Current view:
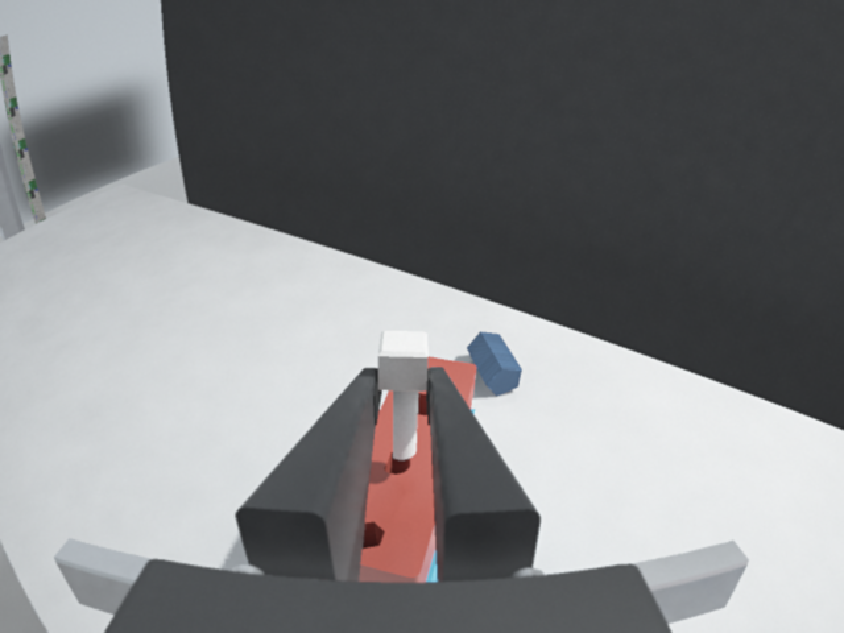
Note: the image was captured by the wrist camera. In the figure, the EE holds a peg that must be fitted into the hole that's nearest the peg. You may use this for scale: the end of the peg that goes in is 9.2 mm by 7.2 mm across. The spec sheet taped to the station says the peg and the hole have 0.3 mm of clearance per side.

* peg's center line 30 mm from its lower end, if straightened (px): (399, 381)
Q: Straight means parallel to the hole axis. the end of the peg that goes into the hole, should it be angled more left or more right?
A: right
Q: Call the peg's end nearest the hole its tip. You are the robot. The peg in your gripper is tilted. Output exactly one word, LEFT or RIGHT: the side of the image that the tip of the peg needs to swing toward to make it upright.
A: RIGHT
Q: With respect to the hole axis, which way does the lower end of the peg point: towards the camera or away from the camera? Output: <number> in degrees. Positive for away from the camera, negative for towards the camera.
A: -9
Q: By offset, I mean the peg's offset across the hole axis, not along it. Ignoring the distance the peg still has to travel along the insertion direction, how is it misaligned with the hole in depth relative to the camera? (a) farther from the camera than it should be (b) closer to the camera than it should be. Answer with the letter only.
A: b
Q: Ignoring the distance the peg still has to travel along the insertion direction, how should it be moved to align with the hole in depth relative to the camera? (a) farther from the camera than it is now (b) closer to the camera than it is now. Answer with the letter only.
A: a
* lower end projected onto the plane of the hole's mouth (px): (401, 470)
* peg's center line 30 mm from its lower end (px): (402, 371)
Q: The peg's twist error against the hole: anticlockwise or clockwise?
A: The twist error is anticlockwise.
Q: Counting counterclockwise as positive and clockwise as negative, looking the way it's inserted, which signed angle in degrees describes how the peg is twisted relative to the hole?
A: 15°
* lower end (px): (401, 449)
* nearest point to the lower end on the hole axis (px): (395, 442)
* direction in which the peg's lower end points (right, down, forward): [-0.04, 0.89, 0.45]
